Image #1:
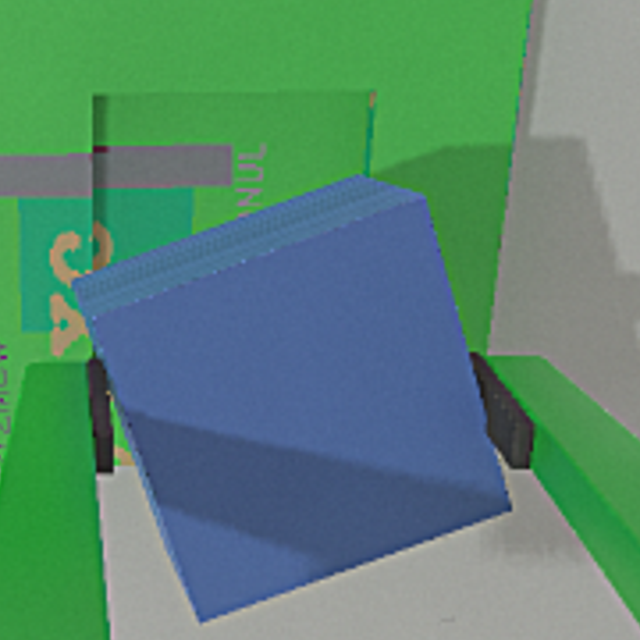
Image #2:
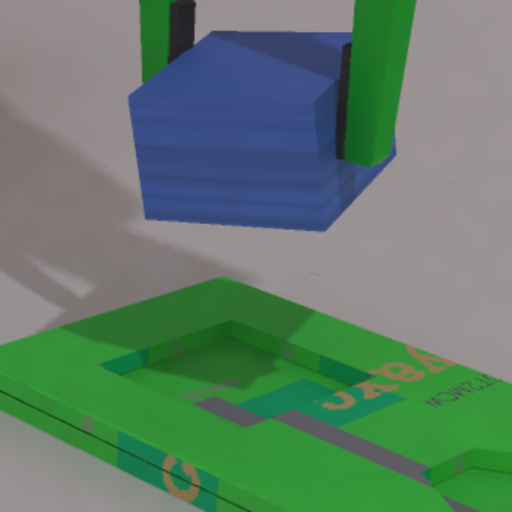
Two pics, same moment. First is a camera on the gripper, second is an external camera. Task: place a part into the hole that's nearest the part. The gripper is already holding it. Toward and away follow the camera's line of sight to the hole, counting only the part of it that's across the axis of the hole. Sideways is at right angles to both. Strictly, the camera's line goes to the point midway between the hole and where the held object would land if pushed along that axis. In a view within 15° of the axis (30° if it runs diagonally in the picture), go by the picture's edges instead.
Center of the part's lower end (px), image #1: [258, 366]
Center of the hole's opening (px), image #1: [228, 229]
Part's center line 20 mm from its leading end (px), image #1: [303, 412]
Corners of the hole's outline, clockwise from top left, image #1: [92, 94], [376, 90], [354, 353], [92, 357]
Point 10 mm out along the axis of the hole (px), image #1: [238, 253]
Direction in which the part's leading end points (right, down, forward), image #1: [-0.08, -0.26, 0.96]
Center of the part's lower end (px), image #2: [272, 187]
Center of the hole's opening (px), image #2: [236, 370]
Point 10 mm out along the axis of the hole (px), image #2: [239, 318]
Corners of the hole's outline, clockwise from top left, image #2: [95, 364], [231, 319], [377, 376], [240, 429]
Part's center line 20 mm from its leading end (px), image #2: [260, 75]
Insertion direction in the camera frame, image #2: [-0.03, 0.90, 0.42]
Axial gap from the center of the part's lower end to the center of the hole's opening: 32.8 mm
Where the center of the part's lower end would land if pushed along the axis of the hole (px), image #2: [259, 364]
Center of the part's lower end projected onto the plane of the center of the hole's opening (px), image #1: [223, 270]
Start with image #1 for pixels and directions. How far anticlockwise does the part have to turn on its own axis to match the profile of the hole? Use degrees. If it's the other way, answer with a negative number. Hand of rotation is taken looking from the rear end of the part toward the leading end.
-19
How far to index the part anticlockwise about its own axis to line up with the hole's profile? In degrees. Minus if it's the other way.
-19
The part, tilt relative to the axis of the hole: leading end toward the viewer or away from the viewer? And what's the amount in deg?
Away, 8 deg
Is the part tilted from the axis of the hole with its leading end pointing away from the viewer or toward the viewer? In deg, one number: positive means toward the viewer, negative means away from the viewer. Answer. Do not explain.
-8
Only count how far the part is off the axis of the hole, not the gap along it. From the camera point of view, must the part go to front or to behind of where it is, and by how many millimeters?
To front, 4.9 mm
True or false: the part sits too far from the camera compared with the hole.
True
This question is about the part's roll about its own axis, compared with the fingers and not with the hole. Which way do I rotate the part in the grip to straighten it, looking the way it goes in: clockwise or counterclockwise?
clockwise
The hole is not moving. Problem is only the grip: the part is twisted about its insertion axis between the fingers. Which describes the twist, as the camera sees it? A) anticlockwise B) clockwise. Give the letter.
A
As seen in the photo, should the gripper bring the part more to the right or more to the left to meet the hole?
It should bring it more to the right.
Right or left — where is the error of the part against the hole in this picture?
Left
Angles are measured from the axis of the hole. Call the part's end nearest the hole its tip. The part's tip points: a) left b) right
a
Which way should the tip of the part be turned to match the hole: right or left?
Right
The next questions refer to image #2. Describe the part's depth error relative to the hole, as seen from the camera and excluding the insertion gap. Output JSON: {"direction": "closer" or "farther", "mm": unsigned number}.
{"direction": "farther", "mm": 3.8}
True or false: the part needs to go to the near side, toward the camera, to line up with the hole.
True
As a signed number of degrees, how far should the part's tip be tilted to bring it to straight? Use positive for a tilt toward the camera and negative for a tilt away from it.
+5°
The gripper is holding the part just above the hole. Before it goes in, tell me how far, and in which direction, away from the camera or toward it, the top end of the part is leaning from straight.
5 degrees, toward the camera
